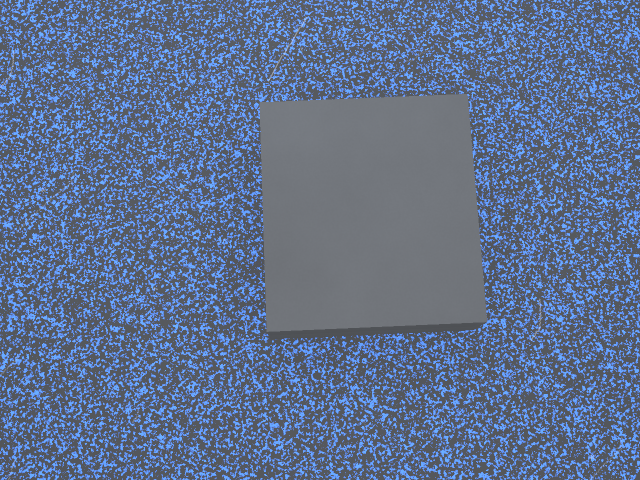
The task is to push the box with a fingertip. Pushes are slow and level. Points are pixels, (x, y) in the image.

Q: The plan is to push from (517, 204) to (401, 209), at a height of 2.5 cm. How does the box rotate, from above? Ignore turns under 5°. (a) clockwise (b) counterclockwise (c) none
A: c
